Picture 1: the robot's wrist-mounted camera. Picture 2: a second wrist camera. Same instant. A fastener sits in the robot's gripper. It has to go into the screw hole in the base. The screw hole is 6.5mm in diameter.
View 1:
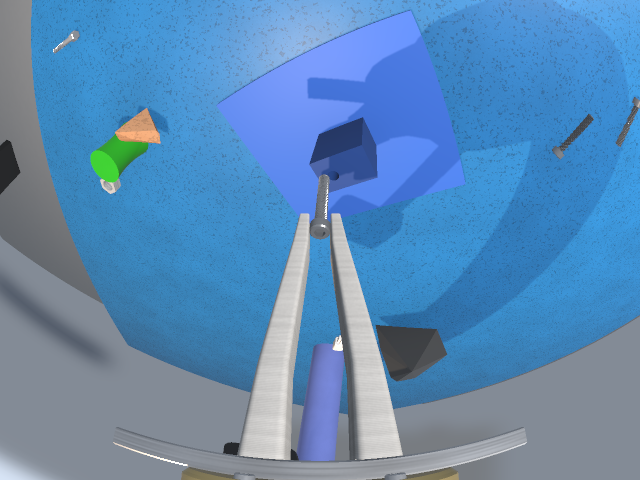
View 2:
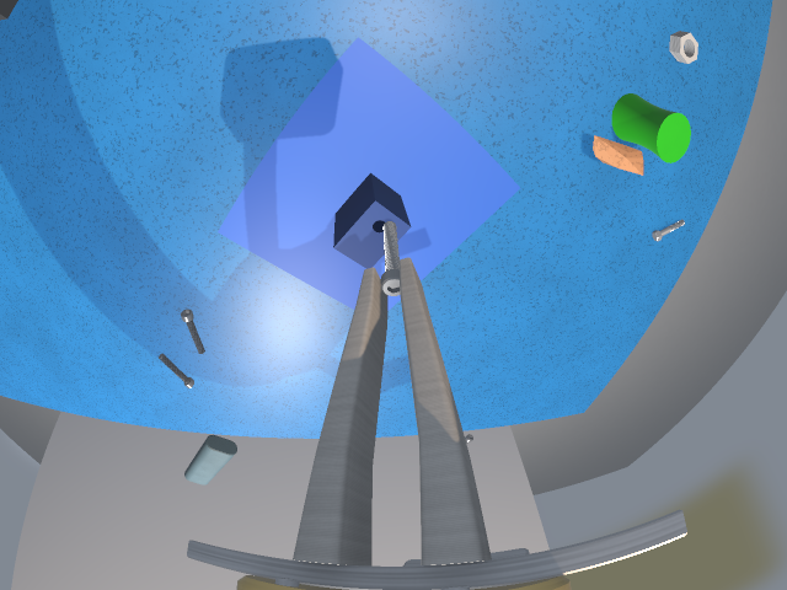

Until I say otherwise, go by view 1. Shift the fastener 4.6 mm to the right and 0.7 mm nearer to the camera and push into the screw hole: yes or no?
No. Swing the fastener's back end 4.4° to the left and 2.0° further from the camera, pivoting on its leading end. Then make that move, and push it straight in.
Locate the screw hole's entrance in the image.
(333, 175)
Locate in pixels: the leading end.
(324, 178)
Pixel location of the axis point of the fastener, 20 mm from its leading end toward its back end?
(322, 201)
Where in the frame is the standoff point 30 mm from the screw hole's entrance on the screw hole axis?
(326, 211)
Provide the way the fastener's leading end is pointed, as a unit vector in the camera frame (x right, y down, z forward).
[0.06, -0.73, 0.68]
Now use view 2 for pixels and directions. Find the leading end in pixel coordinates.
(389, 226)
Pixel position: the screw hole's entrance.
(379, 226)
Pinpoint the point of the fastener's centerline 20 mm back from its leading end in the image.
(391, 252)
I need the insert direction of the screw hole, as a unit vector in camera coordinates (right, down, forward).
[-0.11, -0.64, 0.76]
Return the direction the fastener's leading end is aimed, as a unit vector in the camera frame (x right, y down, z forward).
[-0.05, -0.68, 0.73]
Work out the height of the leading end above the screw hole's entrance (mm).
3.3
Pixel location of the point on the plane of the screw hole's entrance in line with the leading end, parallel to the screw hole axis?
(388, 222)
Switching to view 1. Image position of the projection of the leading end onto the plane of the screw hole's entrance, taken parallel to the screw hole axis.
(325, 175)
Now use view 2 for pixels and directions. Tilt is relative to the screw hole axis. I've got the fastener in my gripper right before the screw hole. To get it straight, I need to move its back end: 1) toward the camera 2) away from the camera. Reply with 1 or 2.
1
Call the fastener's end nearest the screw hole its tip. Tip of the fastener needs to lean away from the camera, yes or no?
Yes
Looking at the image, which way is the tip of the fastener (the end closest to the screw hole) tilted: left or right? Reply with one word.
right
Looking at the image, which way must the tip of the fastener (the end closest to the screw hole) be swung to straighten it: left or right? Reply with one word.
left
